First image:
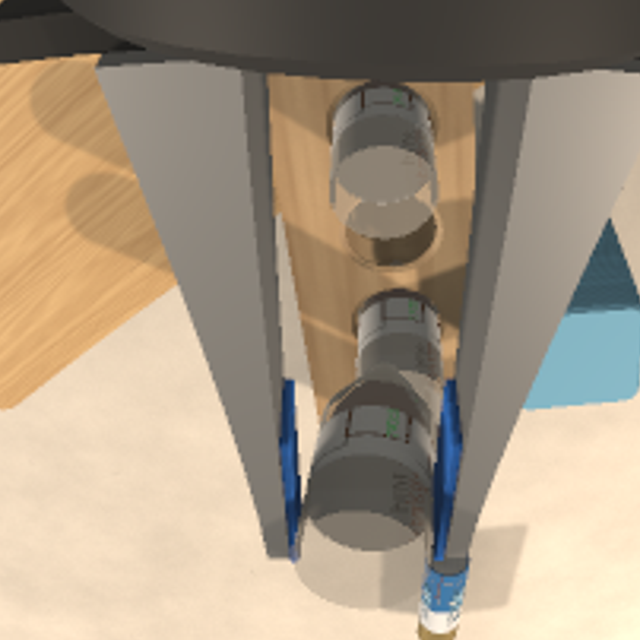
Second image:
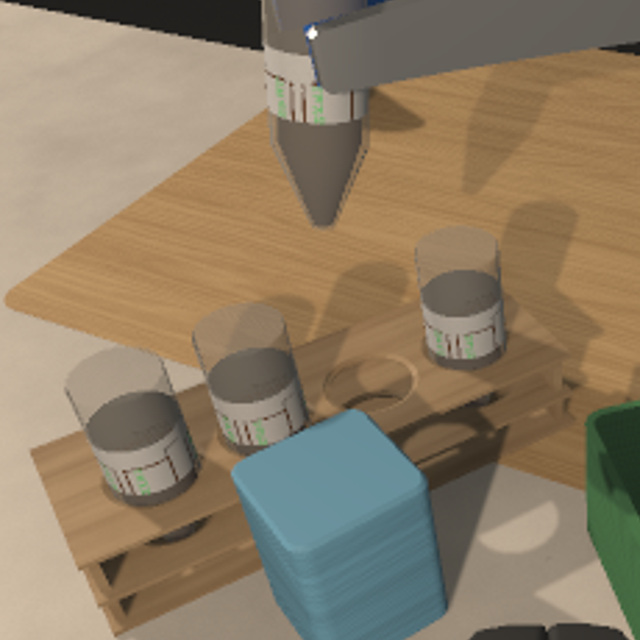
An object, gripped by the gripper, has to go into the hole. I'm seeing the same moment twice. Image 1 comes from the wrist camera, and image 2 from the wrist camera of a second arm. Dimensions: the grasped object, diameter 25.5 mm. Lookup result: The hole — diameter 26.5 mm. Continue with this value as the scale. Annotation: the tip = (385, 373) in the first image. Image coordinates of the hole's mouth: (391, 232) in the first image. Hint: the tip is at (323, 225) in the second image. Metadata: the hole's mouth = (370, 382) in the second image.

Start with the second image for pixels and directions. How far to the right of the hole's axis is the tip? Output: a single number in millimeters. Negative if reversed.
-4.3

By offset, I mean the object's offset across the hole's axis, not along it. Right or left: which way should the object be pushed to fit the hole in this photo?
It should be pushed to the right.

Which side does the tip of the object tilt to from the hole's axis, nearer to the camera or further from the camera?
Nearer

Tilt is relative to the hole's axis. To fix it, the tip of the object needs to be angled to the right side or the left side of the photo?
It needs to be angled to the right side.

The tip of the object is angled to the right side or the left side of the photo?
It is angled to the left side.
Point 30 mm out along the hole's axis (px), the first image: (393, 294)
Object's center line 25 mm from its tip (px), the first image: (377, 434)
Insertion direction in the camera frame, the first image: [0.00, -0.78, 0.63]
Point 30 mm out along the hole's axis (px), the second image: (355, 303)
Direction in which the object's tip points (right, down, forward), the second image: [-0.09, 0.82, 0.57]
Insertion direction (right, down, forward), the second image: [0.04, 0.72, 0.70]
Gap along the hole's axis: 56.2 mm
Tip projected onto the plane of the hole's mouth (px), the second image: (356, 381)
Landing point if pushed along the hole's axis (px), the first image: (382, 243)

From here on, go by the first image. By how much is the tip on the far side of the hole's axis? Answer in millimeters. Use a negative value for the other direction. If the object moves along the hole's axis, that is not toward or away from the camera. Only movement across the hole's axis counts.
3.8

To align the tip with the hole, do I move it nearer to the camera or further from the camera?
Nearer
